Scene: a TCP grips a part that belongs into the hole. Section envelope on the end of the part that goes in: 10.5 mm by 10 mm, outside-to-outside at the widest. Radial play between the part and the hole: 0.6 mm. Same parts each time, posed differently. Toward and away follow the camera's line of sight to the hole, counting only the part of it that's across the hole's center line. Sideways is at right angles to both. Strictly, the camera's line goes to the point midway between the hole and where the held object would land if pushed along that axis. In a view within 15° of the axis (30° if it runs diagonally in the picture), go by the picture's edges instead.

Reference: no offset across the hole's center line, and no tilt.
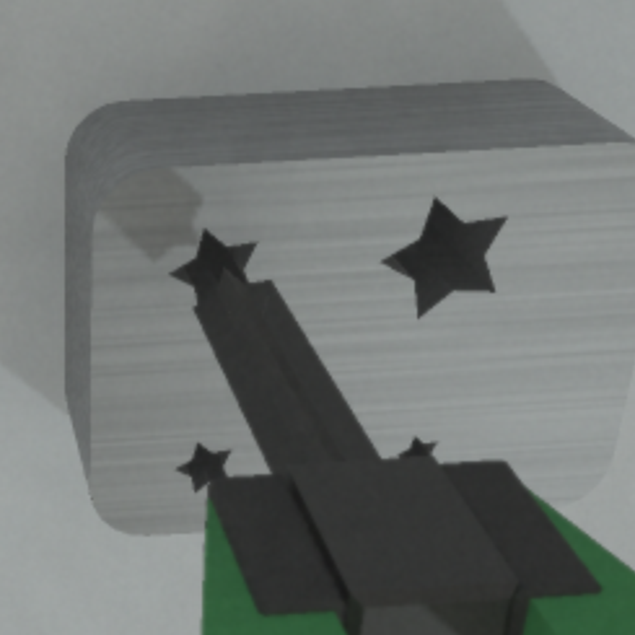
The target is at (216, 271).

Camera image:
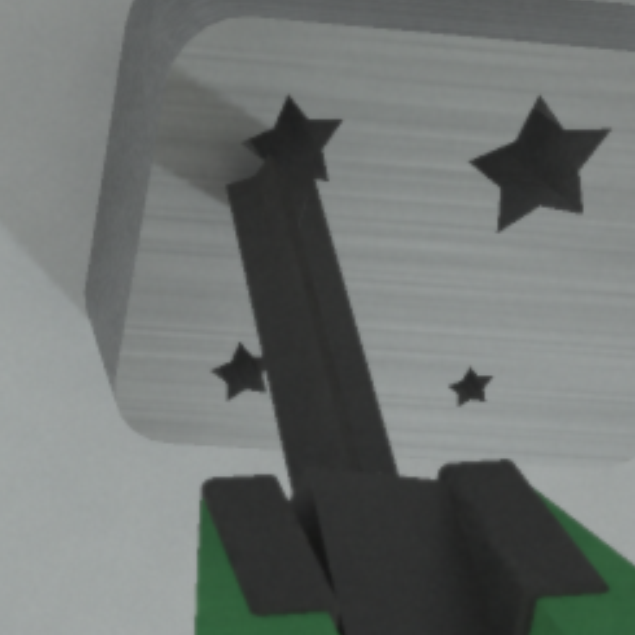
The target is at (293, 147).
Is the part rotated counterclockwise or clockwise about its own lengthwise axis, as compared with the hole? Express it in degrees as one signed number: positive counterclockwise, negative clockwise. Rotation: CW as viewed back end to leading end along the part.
-3
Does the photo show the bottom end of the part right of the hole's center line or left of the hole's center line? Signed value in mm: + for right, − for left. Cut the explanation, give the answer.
-3.3
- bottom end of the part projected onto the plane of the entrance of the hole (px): (262, 181)

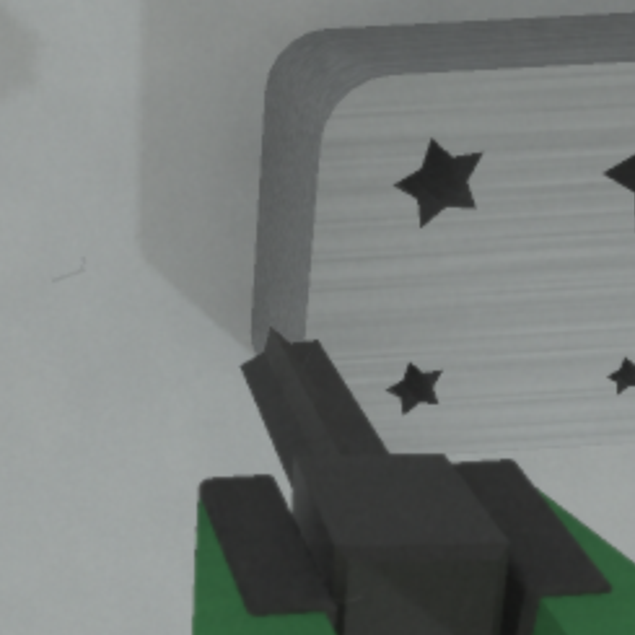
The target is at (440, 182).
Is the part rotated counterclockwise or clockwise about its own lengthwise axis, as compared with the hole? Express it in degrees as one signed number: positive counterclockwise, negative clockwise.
0
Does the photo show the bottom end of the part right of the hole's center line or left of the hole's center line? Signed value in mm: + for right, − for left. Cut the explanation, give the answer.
-24.0
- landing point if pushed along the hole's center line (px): (252, 316)

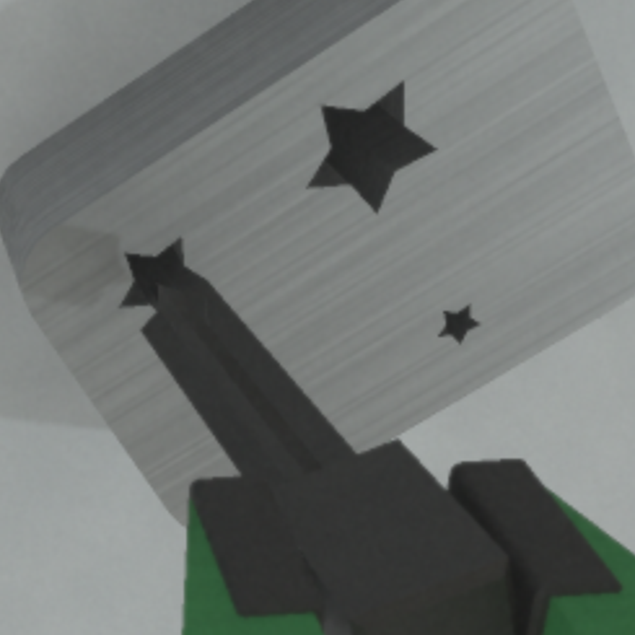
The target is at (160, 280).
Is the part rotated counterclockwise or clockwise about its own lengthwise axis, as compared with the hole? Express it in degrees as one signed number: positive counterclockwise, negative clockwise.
-14
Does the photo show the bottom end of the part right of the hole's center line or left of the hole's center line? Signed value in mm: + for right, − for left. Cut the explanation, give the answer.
0.0
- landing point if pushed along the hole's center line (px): (161, 281)
